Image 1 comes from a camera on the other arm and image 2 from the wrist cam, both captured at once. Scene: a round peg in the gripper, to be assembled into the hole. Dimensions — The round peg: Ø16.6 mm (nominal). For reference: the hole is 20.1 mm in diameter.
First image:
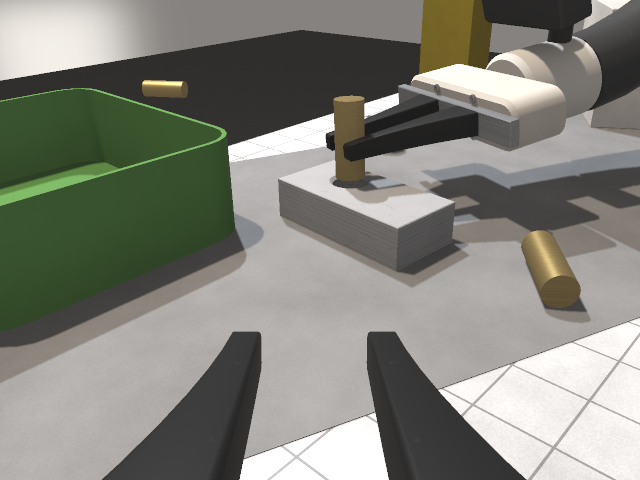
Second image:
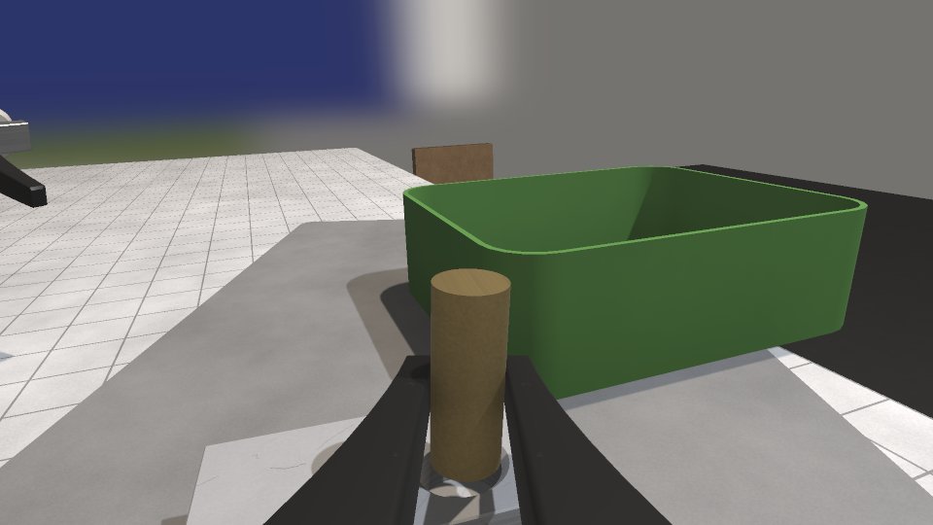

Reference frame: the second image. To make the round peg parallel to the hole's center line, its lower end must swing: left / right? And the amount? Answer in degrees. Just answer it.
3° right
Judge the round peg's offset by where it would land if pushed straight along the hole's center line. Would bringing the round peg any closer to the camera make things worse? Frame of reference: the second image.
Yes
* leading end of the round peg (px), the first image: (350, 176)
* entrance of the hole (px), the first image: (350, 180)
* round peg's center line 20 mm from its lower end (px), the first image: (349, 141)
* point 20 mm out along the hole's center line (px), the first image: (350, 146)
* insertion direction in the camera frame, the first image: [0.02, 0.89, 0.45]
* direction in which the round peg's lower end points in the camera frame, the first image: [0.04, 0.91, 0.41]
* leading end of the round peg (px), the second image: (465, 457)
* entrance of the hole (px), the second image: (459, 461)
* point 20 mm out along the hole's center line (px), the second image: (456, 387)
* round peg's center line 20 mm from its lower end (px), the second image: (467, 382)
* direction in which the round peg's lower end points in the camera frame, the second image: [-0.03, 0.95, 0.32]
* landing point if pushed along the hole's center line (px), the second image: (465, 464)
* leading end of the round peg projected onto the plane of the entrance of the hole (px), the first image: (350, 179)
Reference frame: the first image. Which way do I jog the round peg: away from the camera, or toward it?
toward
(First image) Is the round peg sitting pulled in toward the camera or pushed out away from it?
Pushed out away from the camera, 1.7 mm.
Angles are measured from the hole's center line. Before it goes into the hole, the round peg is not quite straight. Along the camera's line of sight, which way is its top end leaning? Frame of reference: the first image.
Away from the camera
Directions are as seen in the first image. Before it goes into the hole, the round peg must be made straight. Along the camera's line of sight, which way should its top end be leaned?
Toward the camera
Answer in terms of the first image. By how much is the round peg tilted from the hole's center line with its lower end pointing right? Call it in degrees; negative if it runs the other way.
1
